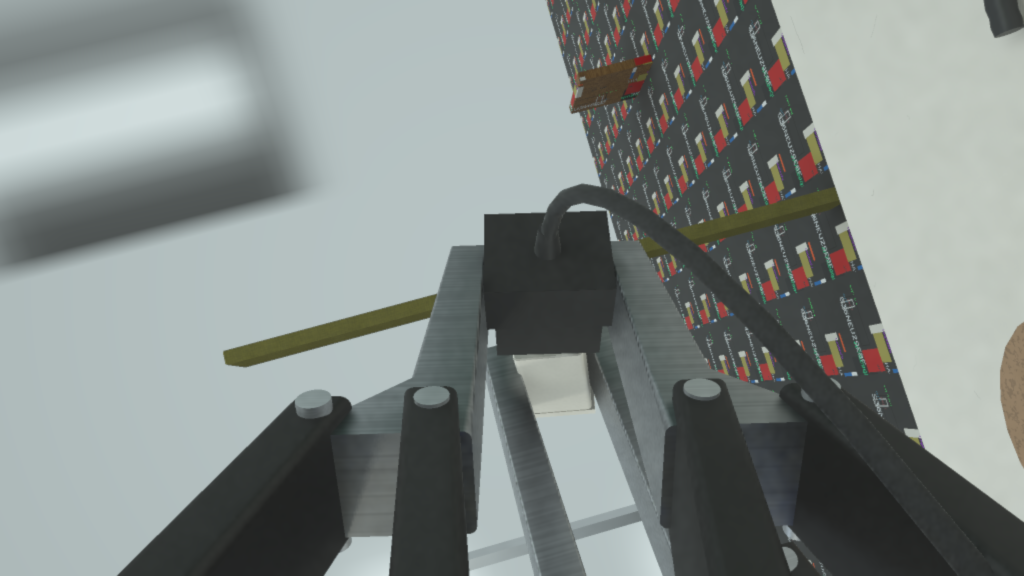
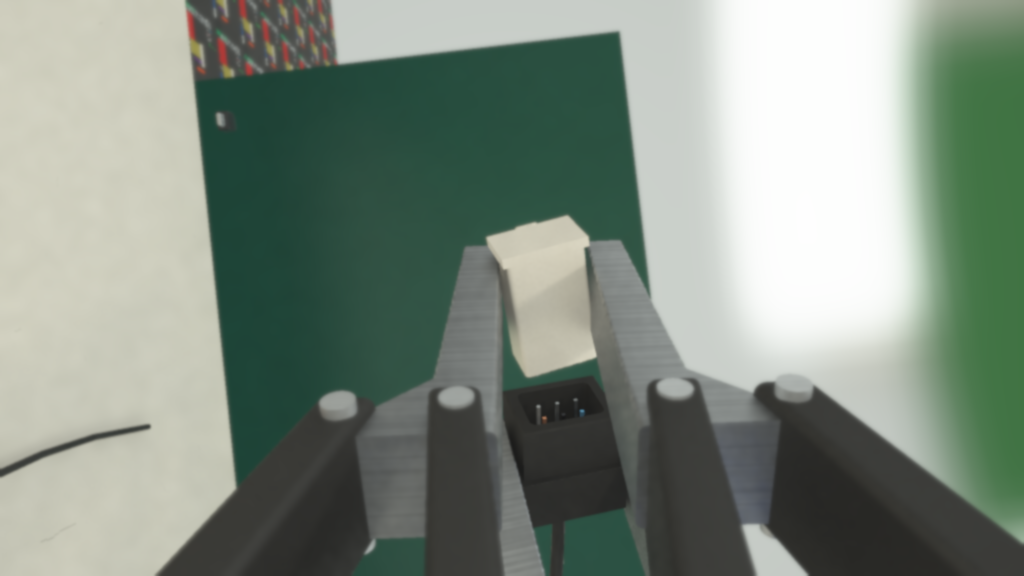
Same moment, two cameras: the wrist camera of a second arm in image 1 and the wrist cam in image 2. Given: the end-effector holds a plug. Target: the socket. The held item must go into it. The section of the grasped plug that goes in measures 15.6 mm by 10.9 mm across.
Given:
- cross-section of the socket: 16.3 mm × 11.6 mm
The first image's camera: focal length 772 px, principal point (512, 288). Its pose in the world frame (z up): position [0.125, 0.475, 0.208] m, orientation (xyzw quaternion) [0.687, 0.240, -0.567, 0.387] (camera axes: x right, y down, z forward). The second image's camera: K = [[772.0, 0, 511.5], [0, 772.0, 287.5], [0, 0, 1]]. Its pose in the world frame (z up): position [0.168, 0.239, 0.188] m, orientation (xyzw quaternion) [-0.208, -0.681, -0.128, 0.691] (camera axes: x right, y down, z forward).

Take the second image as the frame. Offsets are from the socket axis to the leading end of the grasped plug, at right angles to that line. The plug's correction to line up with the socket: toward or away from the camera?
Toward

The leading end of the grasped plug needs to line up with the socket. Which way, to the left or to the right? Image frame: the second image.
Right

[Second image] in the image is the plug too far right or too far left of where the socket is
too far left

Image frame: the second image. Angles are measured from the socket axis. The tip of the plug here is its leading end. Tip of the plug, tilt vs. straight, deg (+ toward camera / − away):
-2°

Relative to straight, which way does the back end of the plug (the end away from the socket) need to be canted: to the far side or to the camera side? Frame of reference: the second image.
Far side

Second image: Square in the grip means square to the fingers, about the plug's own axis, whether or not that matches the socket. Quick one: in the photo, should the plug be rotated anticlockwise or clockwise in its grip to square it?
It should be rotated clockwise in its grip.

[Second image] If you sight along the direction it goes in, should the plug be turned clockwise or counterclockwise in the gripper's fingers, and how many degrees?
Clockwise, 16 degrees
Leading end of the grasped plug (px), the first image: (546, 337)
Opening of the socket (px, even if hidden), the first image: (546, 322)
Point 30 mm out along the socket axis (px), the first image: (545, 392)
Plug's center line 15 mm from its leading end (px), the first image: (554, 370)
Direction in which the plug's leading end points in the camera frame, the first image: [-0.16, -0.59, -0.79]
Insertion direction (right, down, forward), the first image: [-0.03, -0.61, -0.79]
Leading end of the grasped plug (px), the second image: (554, 354)
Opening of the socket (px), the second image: (560, 402)
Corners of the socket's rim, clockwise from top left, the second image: (516, 394), (586, 381), (606, 411), (531, 425)
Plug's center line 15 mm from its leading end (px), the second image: (544, 293)
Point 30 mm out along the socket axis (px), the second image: (561, 276)
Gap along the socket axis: 10 mm
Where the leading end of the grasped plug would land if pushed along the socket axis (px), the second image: (554, 395)
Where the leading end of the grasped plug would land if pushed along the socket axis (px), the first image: (547, 310)
